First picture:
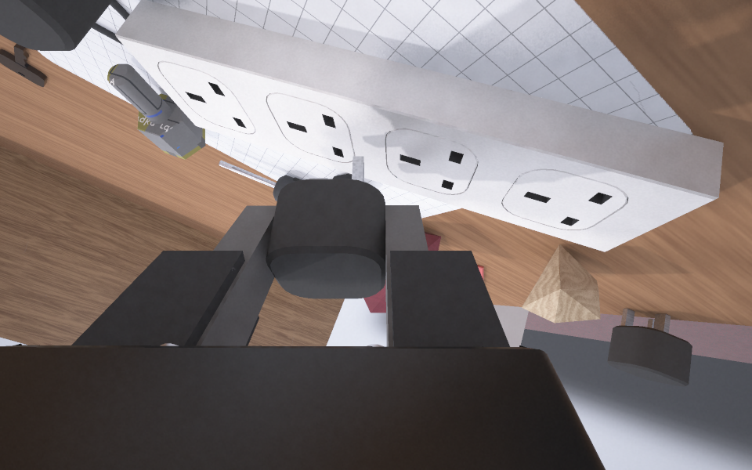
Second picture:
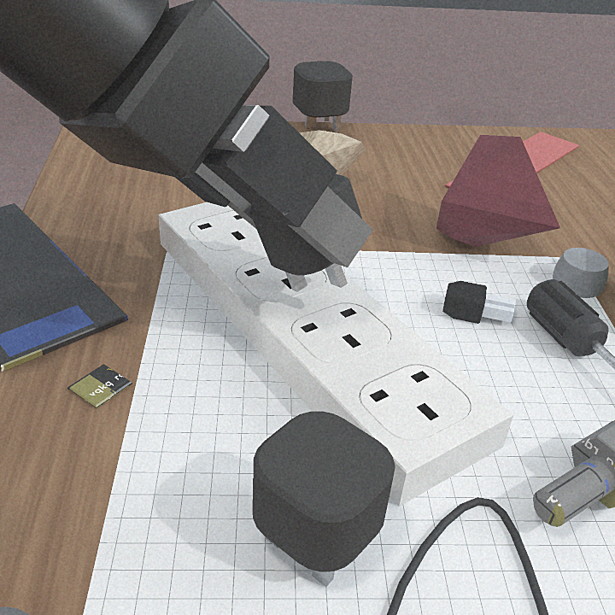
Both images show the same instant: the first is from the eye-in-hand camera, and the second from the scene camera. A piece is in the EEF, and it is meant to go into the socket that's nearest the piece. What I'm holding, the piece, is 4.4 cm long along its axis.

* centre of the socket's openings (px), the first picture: (313, 131)
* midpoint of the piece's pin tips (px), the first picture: (337, 180)
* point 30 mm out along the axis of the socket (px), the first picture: (283, 193)
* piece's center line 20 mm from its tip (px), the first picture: (333, 220)
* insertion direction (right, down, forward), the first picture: [0.35, -0.90, 0.28]
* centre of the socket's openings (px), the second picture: (341, 331)
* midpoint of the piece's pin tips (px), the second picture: (330, 281)
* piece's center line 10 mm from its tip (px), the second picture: (323, 262)
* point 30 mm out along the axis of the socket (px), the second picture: (347, 276)
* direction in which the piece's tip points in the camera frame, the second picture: [0.33, 0.84, 0.44]
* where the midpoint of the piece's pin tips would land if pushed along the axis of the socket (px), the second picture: (327, 308)
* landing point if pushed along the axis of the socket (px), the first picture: (351, 148)

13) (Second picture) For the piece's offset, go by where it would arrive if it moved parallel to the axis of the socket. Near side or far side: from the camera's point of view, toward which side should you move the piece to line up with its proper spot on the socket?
Near side

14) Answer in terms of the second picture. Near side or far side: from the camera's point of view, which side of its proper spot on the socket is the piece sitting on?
Far side

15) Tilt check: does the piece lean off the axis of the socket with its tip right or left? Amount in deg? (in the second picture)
23 degrees right

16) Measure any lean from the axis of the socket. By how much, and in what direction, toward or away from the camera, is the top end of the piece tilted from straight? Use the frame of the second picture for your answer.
7° away from the camera

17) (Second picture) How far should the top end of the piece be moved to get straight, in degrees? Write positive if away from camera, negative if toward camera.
-7°

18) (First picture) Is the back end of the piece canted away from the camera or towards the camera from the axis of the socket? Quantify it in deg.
21 degrees towards

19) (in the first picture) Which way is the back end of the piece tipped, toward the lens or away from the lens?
Toward the lens
